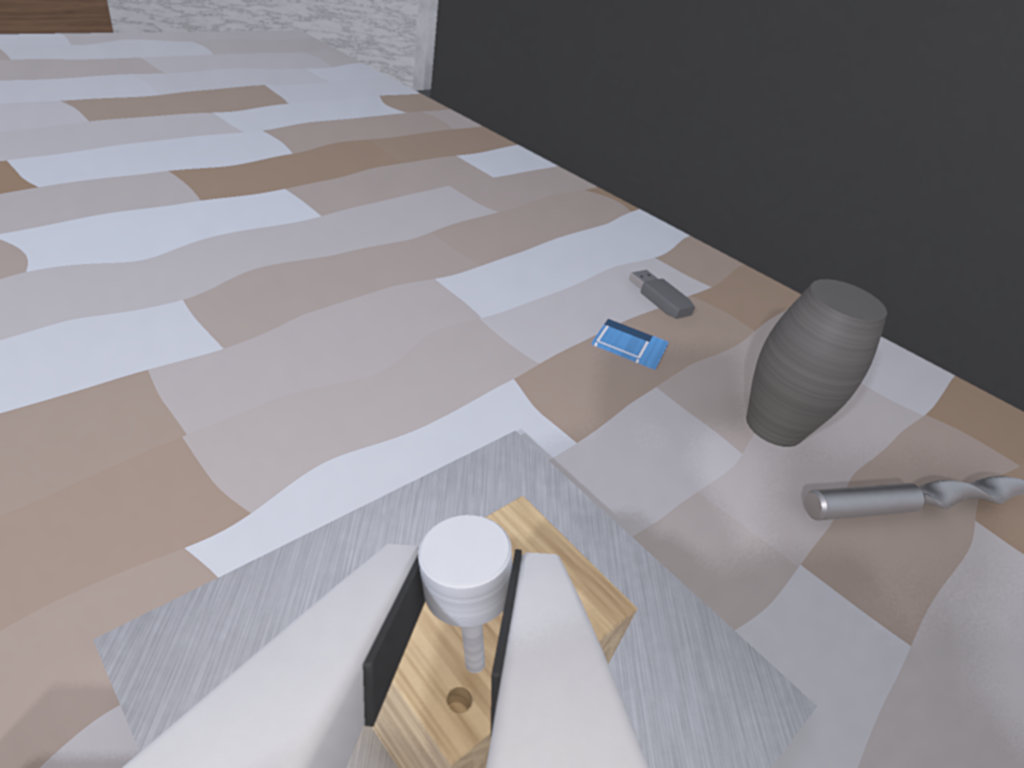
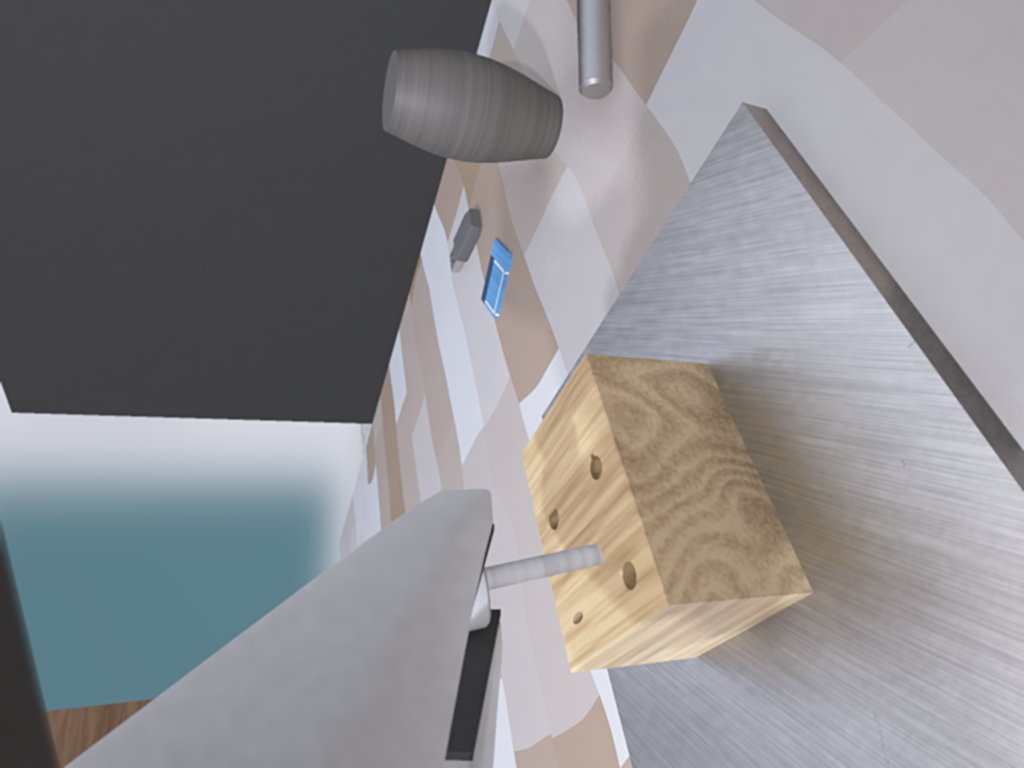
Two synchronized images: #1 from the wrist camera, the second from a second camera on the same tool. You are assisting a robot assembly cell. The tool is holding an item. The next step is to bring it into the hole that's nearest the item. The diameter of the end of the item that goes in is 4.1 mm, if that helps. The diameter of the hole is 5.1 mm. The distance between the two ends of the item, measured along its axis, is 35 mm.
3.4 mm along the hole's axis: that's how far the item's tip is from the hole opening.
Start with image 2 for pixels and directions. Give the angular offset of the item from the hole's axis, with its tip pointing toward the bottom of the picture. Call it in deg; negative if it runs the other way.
-8
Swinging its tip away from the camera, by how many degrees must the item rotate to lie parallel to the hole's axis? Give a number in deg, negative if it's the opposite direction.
7
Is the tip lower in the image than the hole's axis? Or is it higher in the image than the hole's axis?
higher
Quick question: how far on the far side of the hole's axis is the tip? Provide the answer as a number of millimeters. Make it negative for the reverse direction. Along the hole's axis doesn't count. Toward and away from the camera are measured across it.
5
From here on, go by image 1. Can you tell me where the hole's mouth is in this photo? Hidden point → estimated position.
(459, 698)
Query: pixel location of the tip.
(475, 663)
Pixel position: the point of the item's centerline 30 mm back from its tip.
(466, 567)
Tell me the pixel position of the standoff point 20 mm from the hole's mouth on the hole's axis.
(472, 648)
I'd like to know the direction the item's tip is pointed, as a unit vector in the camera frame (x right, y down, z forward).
[0.02, 0.82, 0.58]
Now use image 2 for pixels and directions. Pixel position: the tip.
(598, 554)
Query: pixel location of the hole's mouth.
(628, 575)
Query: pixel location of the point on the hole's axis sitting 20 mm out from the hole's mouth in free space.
(529, 582)
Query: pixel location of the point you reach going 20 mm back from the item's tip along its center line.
(498, 576)
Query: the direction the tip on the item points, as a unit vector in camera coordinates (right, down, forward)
[0.95, -0.12, 0.29]
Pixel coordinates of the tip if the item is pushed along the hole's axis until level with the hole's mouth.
(613, 553)
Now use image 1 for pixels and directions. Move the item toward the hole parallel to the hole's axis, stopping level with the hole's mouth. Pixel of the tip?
(473, 671)
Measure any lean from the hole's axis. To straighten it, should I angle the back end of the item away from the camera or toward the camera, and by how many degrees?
Toward the camera, 2 degrees
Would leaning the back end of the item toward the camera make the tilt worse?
No
